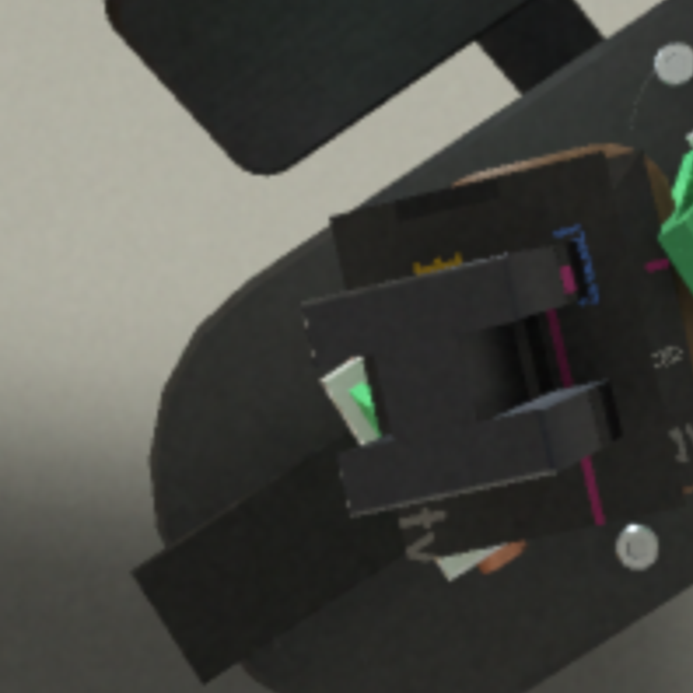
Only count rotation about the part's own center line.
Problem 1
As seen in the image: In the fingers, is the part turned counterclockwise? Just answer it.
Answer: no
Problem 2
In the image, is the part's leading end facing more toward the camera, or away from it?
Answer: toward
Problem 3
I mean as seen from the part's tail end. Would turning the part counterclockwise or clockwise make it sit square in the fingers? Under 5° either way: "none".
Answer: clockwise
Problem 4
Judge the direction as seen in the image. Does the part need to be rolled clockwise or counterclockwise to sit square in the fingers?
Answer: counterclockwise
